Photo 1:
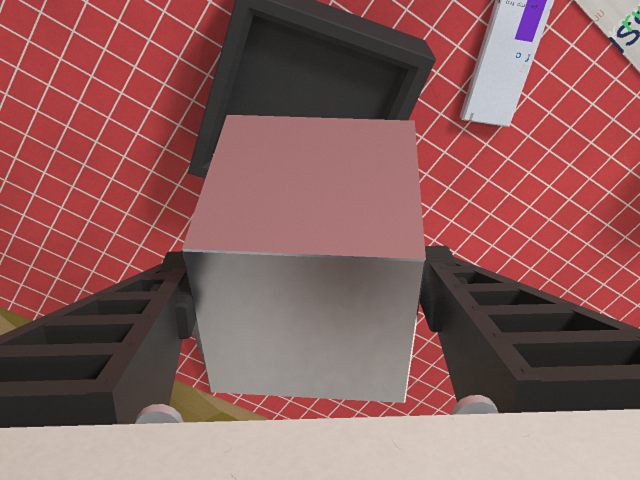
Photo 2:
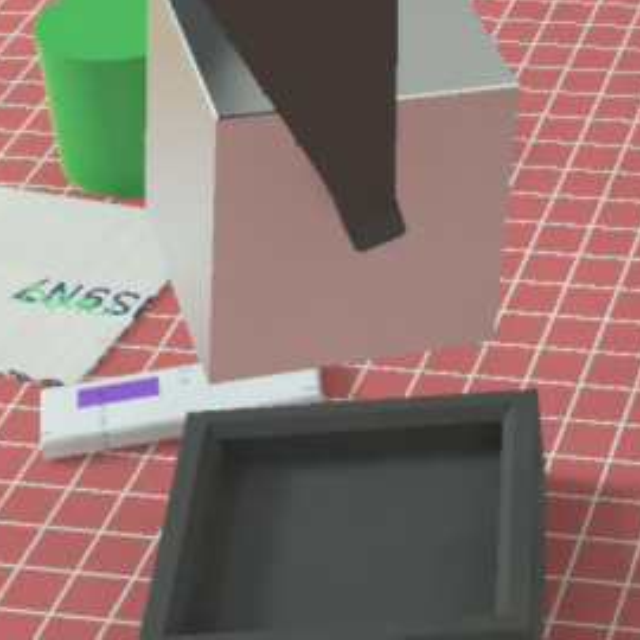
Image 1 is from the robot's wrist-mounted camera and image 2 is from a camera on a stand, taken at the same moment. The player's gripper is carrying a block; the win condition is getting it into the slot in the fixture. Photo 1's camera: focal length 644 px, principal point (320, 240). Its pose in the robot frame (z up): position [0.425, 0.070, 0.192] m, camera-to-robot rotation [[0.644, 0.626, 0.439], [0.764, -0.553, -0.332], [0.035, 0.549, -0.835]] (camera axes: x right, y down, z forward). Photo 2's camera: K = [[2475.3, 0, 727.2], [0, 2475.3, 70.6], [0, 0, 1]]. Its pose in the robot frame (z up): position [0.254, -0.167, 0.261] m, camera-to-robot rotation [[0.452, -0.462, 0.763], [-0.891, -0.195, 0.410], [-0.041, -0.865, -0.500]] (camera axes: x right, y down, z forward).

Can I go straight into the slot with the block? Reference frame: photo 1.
No. Tilt the block's back end 6° to the right and 8° nearer to the camera, pivoting on its leading end. Twist it 20° clockwise, as seen from its back end. Shift the block 2.6 mm to the left. Then slide it straight in.

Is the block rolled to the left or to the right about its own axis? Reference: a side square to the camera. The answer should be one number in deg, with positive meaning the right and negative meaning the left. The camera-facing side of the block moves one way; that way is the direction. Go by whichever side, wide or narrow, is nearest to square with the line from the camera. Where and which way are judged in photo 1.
-5
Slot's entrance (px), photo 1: (306, 119)
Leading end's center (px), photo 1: (320, 191)
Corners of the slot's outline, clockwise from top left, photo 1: (253, 16), (409, 71), (350, 205), (209, 163)
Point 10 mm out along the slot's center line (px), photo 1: (306, 133)
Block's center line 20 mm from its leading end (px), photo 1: (314, 249)
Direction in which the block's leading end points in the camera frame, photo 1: [0.07, -0.66, 0.75]
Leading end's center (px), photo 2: (315, 276)
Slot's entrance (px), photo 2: (348, 512)
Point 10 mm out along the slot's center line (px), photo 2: (340, 460)
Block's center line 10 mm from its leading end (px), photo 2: (318, 220)
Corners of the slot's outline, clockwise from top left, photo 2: (217, 429), (501, 410), (494, 604), (178, 626)
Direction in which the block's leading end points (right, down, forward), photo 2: [-0.13, 0.84, 0.53]
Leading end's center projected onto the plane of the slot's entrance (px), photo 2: (349, 501)
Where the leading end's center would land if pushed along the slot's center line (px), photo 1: (315, 122)
